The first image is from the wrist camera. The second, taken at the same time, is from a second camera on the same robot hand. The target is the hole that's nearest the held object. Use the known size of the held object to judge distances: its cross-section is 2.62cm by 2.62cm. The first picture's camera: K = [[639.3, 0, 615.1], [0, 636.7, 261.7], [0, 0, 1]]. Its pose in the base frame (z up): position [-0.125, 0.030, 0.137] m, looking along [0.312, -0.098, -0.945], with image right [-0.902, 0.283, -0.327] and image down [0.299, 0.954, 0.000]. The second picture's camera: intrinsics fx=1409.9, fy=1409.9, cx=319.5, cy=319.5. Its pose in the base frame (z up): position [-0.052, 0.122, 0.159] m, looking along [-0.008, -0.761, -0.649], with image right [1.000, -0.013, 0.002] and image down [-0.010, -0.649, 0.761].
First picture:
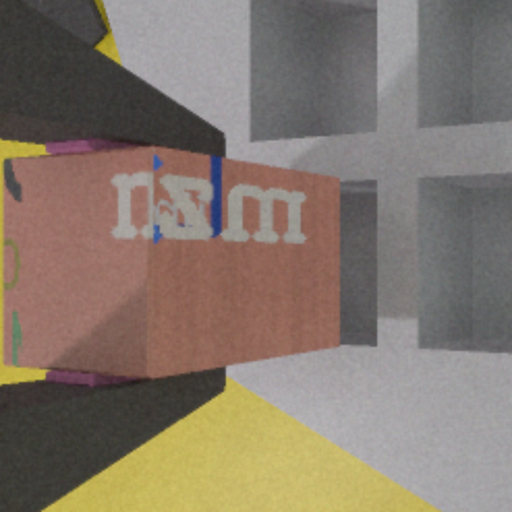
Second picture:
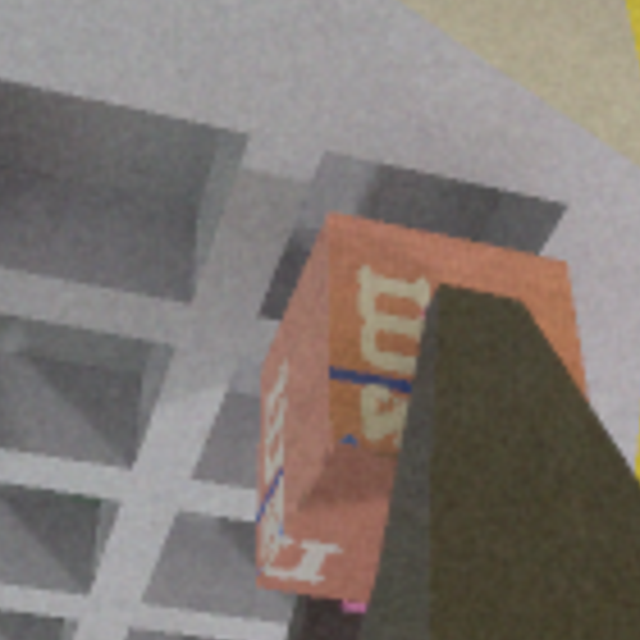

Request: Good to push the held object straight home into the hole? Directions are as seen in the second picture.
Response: Yes. It's lined up and straight, so push it straight in.
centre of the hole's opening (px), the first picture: [311, 263]
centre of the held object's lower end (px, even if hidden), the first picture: [276, 262]
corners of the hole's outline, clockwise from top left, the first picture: [250, 186], [377, 179], [377, 346], [250, 340]
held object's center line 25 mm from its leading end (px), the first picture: [109, 262]
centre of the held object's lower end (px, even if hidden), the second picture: [407, 313]
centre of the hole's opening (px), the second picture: [406, 263]
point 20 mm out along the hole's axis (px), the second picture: [414, 404]
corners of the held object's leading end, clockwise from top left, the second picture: [331, 211], [561, 260], [473, 400], [266, 361]
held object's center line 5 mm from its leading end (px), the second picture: [409, 348]
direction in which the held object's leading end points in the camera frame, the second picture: [0.00, -0.76, 0.65]
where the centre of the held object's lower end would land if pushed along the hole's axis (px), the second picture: [405, 263]
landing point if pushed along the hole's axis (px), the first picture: [311, 262]

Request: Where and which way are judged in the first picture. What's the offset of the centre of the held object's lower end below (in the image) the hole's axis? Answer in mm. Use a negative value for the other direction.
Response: 0
